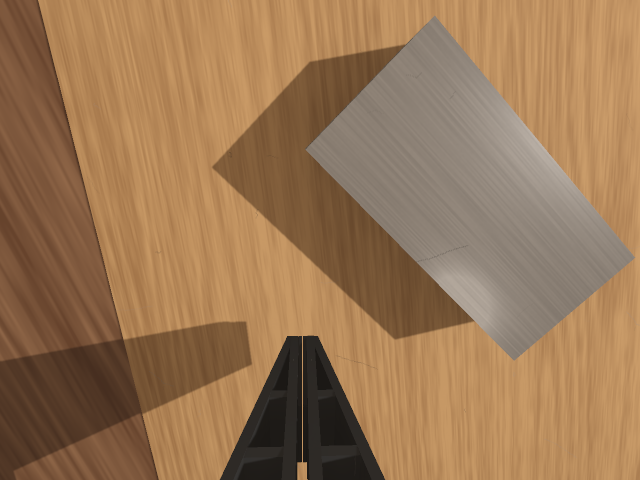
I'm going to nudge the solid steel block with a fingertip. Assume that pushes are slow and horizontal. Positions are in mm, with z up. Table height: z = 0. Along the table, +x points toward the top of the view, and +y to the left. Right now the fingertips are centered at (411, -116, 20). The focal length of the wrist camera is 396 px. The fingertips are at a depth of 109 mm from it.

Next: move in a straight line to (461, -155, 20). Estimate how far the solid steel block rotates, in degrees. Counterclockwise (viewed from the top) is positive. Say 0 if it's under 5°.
-32

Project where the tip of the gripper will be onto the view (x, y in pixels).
(458, 175)

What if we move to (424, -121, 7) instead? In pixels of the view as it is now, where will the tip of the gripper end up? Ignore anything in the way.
(320, 298)

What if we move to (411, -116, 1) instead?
(302, 330)

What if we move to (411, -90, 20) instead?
(208, 363)
